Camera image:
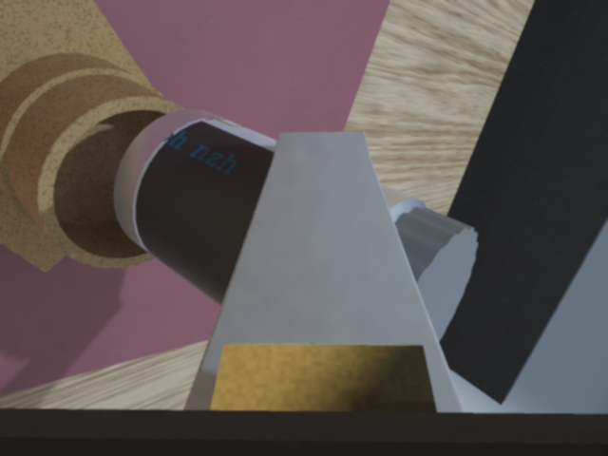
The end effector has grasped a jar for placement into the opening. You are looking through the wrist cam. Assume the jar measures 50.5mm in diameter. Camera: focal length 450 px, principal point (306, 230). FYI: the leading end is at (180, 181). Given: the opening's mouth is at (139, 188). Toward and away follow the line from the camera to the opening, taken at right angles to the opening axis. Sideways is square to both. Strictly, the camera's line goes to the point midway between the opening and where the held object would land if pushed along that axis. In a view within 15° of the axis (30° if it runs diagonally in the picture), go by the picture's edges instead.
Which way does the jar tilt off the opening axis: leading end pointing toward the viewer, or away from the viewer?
Toward
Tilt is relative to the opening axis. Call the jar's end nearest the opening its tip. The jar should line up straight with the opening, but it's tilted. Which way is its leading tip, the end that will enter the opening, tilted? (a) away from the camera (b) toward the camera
b
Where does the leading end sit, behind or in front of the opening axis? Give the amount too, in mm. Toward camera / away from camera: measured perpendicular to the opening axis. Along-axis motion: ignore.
Behind, 6.8 mm
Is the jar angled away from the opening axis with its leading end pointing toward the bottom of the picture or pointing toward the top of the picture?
Down
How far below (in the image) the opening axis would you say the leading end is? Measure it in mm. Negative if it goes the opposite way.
-10.3
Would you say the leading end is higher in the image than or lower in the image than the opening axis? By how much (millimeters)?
Higher, 10.3 mm
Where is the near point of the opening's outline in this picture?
(74, 142)
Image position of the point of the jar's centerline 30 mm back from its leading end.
(240, 215)
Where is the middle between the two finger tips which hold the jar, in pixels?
(321, 238)
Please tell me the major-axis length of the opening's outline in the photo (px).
164 px
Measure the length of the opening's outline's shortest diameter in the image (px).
137 px
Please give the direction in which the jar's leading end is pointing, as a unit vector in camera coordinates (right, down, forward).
[-0.76, -0.40, 0.52]
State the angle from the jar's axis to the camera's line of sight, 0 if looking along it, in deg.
42 degrees
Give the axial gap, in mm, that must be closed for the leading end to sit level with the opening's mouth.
5.5 mm
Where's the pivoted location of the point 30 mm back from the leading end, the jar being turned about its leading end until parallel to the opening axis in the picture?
(233, 219)
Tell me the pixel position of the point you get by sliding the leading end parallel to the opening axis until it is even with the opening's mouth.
(172, 175)
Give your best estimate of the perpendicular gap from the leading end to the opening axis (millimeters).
12.3 mm
